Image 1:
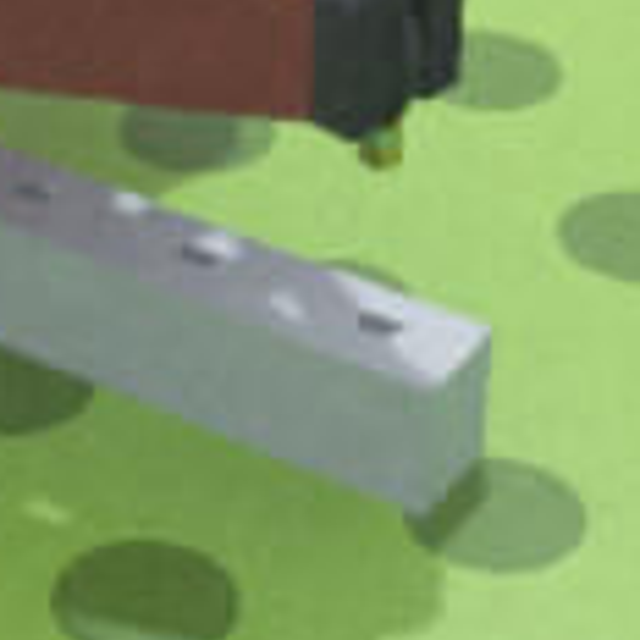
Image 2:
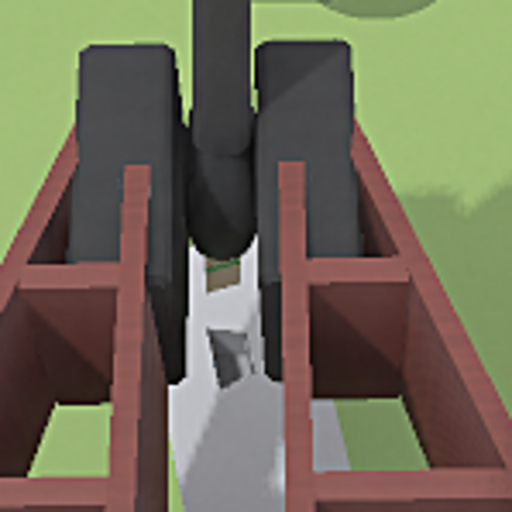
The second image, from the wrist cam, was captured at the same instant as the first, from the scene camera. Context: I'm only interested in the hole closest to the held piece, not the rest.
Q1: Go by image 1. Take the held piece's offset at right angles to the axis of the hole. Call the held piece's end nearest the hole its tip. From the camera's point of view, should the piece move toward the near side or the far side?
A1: Toward the near side.
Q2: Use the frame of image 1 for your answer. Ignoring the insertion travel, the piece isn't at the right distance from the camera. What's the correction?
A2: Bring it closer to the camera.
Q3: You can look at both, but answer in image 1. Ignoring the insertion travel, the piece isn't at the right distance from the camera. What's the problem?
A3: It's too far from the camera.
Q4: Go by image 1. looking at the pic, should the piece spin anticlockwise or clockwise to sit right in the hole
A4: anticlockwise
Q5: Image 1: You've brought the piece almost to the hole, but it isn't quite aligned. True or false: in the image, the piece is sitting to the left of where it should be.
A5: True
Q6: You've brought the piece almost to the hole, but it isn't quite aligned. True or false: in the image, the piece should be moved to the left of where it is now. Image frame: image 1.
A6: False
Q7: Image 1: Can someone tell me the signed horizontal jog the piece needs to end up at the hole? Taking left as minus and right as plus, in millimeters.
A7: +1.5 mm
